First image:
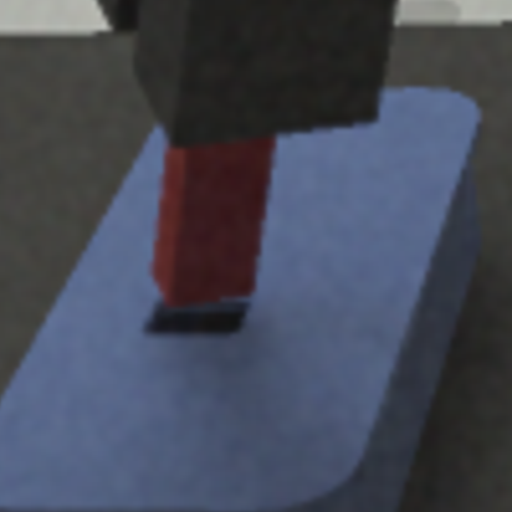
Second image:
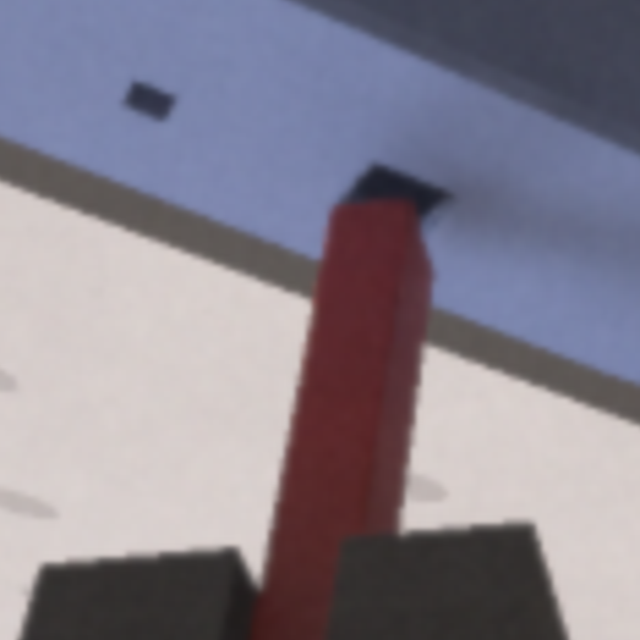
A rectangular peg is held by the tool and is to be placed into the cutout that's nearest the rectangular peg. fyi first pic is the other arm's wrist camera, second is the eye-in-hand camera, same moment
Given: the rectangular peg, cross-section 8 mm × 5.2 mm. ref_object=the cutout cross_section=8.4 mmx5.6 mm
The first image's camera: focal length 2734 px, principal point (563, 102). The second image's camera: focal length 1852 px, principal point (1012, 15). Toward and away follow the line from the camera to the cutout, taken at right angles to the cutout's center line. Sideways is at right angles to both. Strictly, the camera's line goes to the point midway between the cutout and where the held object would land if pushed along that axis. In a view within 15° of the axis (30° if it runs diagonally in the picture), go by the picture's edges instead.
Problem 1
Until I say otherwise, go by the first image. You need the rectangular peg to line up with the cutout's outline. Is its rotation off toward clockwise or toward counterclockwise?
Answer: It's off toward counterclockwise.
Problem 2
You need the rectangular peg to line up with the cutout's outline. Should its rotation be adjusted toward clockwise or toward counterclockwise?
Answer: It should be adjusted toward clockwise.
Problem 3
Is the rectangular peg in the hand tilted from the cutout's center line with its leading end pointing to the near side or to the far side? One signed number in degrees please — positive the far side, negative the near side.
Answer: 12
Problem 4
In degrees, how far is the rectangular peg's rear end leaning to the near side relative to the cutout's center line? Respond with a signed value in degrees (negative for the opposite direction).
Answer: 12
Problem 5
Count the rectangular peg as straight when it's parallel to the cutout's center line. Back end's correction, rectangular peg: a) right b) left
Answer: b
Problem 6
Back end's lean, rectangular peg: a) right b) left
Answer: a
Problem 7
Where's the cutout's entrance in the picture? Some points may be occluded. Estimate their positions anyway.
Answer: (197, 315)
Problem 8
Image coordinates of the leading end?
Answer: (202, 284)
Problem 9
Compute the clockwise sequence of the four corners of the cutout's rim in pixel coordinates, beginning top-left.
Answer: (159, 299), (251, 298), (236, 332), (142, 332)
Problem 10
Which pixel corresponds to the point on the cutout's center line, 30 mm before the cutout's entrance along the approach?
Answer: (141, 5)
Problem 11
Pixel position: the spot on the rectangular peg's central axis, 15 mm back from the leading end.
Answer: (220, 148)
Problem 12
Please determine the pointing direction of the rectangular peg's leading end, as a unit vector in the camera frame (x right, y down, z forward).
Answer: [-0.18, 0.79, 0.58]
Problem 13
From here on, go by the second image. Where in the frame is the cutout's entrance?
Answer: (396, 202)
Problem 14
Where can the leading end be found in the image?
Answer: (384, 239)
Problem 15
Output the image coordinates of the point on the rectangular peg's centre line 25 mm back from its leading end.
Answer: (327, 593)
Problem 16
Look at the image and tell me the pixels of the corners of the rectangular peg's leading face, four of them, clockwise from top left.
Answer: (328, 203), (412, 197), (436, 274), (356, 280)
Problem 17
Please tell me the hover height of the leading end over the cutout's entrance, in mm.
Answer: 3 mm
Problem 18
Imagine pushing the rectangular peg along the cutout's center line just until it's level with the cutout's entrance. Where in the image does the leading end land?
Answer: (400, 197)
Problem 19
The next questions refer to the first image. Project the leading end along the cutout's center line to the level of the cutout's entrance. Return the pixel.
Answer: (208, 315)
